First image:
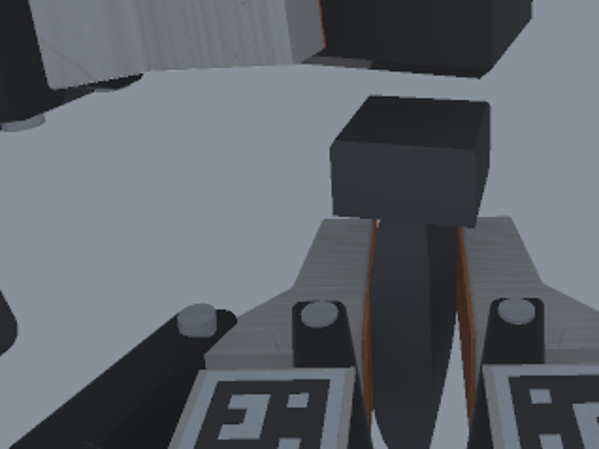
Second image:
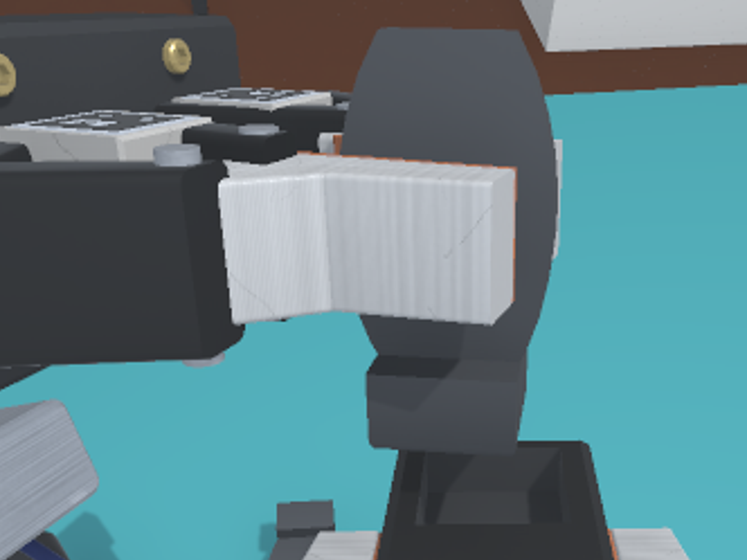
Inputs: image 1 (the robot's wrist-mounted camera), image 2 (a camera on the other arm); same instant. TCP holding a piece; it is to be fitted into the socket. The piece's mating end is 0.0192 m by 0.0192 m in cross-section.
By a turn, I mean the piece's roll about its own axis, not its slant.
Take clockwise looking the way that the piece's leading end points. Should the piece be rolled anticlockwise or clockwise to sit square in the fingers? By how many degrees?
clockwise, 11.7°
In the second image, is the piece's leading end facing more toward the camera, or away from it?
away
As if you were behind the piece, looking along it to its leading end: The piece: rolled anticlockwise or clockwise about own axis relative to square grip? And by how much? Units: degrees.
anticlockwise, 11.7°
